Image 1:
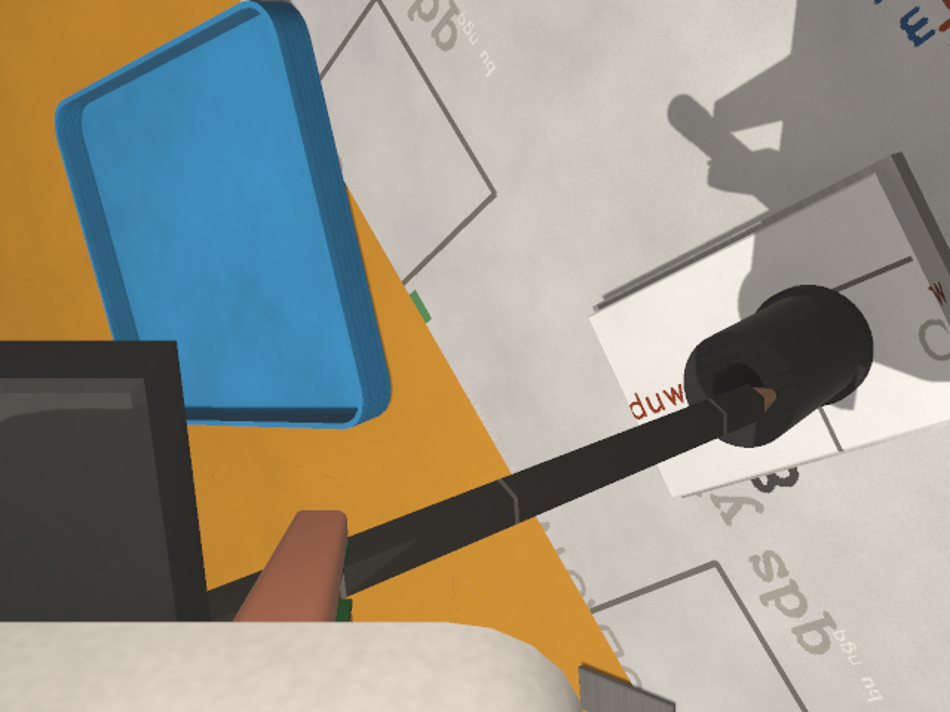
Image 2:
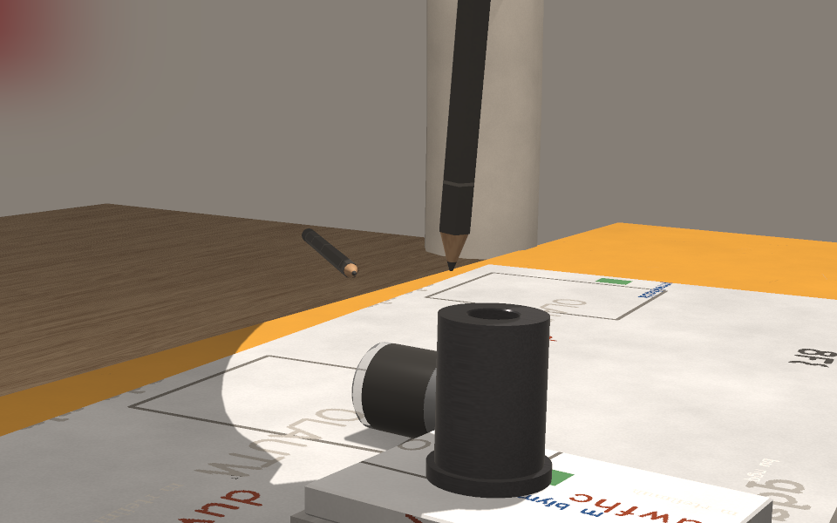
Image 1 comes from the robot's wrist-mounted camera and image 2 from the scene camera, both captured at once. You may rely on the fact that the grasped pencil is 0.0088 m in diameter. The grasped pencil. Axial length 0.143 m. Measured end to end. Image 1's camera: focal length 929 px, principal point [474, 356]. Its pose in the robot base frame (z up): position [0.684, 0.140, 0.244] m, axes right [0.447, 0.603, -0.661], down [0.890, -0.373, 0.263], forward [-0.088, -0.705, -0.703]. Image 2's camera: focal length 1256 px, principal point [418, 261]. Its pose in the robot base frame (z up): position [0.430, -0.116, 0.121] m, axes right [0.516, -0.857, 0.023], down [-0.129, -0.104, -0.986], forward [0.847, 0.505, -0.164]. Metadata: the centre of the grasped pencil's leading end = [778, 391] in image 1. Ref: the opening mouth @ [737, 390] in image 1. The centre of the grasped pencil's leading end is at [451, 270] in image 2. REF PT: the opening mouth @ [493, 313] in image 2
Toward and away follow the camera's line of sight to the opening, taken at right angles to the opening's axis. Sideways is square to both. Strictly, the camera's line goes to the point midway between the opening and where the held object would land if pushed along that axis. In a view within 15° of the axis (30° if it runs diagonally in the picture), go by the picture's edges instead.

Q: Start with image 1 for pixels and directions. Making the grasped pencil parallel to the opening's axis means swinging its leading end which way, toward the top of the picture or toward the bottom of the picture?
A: up

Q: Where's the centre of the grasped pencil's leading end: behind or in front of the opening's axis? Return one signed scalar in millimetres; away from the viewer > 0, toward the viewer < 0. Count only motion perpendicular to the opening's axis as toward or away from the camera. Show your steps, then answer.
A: Image 1: leading end at [778, 391], opening at [737, 390]
Image 2: leading end at [451, 270], opening at [493, 313]
Let g be the gap along the axis, d the offset away from image 1's camera, and s the offset downward in image 1
s ≈ 5.0 mm
In image 1 it looks -6.8 mm out along the axis: 0.53 g + 0.85 d - 0.02 s = -6.8
In image 2 it looks 10.5 mm out along the axis: 0.98 g - 0.06 d + 0.19 s = 10.5
Solving: g = 8.9 mm, d = -13.4 mm
=> -13.4
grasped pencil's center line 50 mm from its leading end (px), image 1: [616, 457]
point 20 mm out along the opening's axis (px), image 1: [694, 417]
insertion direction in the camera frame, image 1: [0.66, -0.26, 0.70]
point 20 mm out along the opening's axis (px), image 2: [496, 233]
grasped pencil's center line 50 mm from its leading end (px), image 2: [467, 73]
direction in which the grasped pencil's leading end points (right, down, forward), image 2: [-0.07, 0.95, 0.31]
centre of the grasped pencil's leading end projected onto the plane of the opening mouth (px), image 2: [450, 304]
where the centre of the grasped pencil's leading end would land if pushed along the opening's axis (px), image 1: [795, 380]
